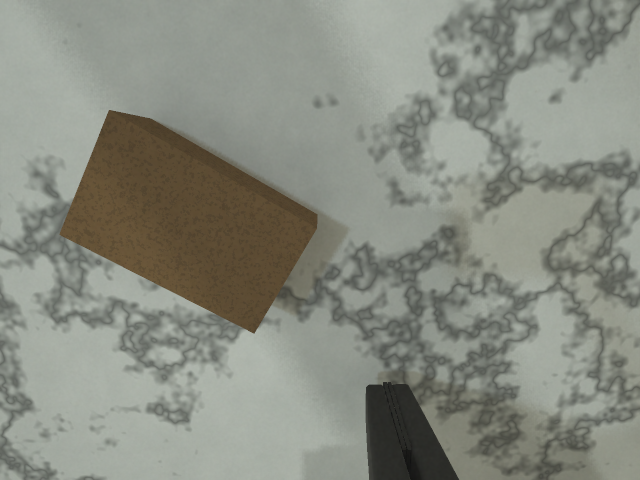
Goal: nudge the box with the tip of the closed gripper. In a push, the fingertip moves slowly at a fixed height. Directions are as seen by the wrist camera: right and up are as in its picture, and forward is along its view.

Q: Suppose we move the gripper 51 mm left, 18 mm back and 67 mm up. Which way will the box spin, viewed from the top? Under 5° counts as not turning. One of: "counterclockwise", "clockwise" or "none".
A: counterclockwise
